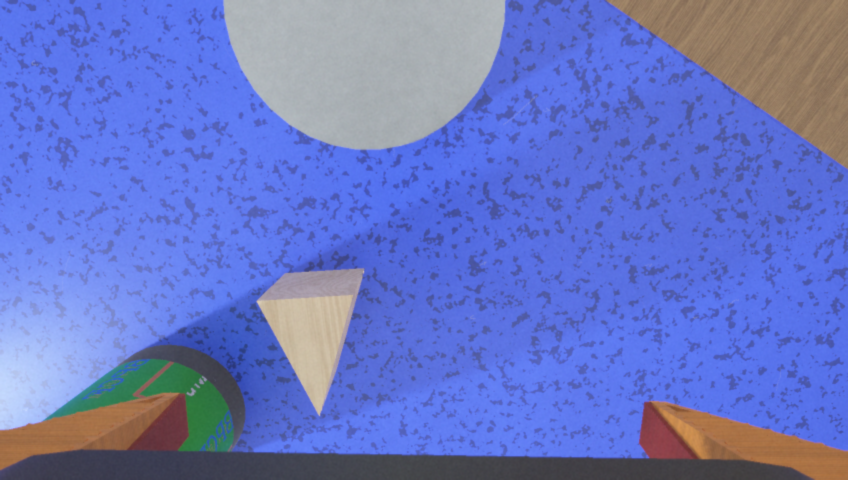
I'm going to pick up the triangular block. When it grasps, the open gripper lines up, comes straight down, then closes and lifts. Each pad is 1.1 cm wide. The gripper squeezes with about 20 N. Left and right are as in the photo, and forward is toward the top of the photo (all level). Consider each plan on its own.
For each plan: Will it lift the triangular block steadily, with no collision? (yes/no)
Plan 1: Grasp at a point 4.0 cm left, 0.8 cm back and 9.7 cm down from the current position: yes
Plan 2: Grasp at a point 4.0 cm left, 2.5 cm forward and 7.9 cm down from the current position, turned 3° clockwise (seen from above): no
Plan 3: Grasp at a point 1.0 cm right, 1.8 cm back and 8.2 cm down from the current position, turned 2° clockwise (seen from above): no
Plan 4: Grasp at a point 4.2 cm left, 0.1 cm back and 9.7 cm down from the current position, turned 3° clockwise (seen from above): yes
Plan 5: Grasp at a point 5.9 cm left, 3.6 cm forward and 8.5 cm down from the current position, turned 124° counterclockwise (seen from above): no
